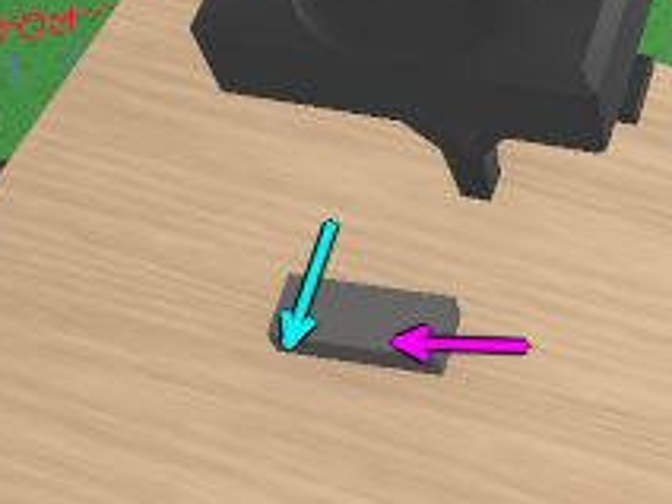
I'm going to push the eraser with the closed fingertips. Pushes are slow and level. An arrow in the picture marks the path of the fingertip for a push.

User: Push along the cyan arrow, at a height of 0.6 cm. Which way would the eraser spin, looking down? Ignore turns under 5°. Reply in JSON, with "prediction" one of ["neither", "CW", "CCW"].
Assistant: {"prediction": "CCW"}
